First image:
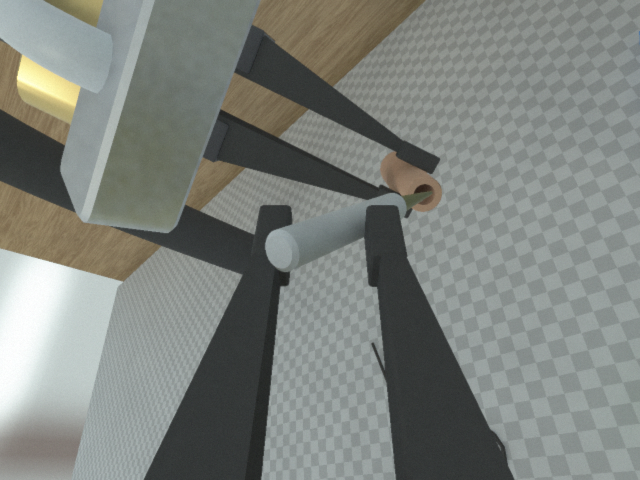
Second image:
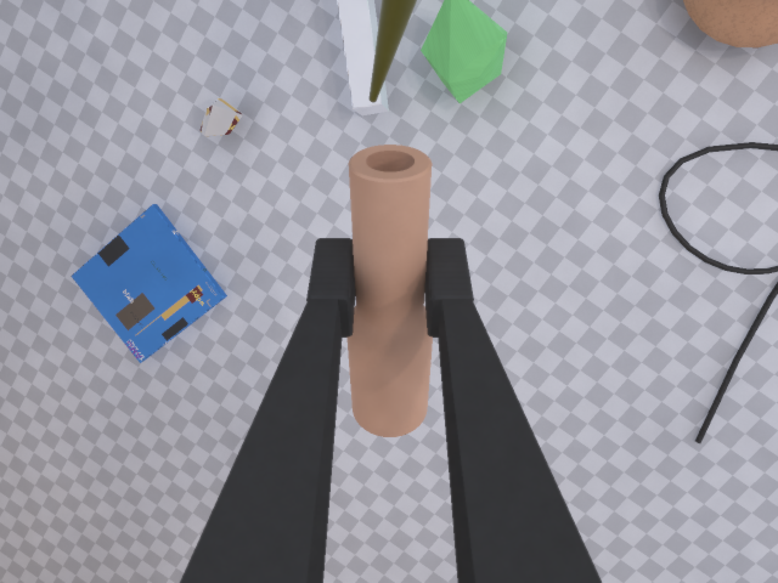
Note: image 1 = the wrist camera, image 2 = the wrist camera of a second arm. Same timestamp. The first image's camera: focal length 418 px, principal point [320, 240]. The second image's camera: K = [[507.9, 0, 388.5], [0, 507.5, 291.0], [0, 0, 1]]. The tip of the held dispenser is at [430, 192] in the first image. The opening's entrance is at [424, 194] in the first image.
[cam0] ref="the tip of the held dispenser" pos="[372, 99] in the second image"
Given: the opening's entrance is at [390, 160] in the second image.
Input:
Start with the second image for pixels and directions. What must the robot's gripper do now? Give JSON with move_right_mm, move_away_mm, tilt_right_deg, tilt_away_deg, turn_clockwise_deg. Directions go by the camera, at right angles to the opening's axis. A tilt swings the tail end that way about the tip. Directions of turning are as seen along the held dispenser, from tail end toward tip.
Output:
{"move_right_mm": 2.6, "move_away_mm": 1.3, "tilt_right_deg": -11, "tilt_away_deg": 32, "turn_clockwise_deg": 0}
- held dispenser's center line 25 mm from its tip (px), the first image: [401, 204]
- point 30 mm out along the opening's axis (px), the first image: [445, 215]
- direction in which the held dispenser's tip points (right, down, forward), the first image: [0.57, -0.23, 0.79]
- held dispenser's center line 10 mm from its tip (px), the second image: [386, 48]
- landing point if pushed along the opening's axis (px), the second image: [374, 164]
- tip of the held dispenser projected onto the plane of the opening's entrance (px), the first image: [424, 186]
